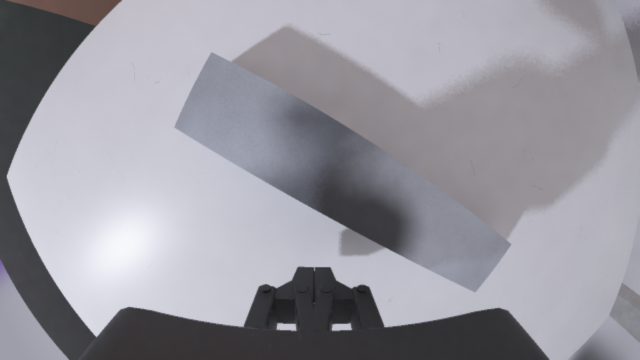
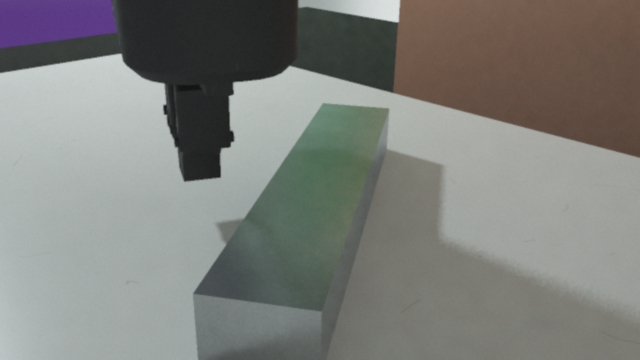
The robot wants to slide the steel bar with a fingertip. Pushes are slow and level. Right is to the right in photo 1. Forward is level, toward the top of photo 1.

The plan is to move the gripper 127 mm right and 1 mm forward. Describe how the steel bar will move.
It slides, and turns counterclockwise by about 15° (seen from above).
